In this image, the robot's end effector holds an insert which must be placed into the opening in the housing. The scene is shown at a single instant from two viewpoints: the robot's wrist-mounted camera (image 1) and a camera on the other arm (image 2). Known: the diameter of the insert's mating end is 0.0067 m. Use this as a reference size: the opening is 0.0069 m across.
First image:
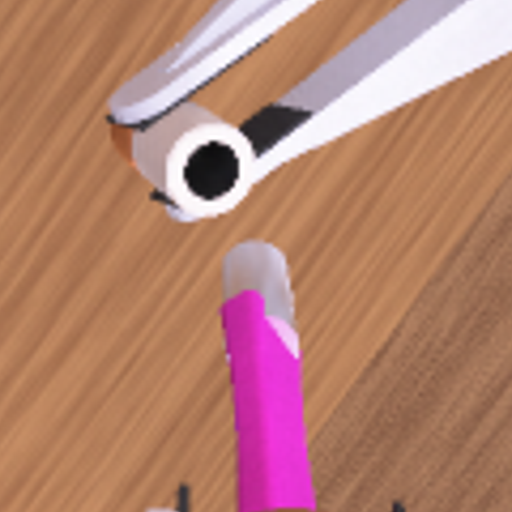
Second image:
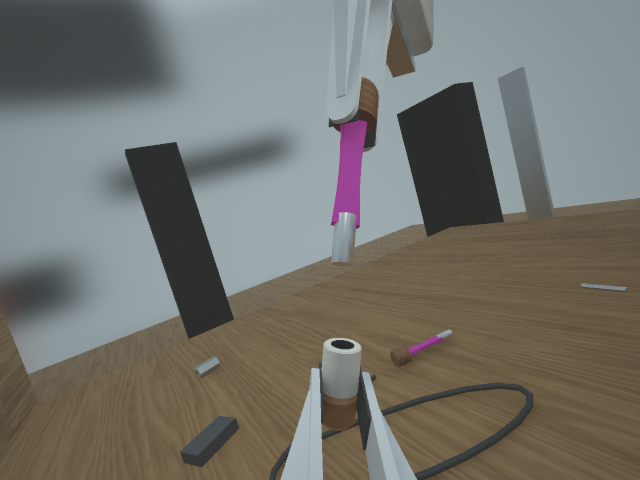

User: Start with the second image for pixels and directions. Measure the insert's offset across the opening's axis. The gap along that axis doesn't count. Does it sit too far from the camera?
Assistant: Yes.

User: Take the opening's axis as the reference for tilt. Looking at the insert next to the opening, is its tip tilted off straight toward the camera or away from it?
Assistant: Its tip is tilted off toward the camera.

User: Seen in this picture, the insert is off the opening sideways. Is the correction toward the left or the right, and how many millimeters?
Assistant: Toward the right, 2.1 mm
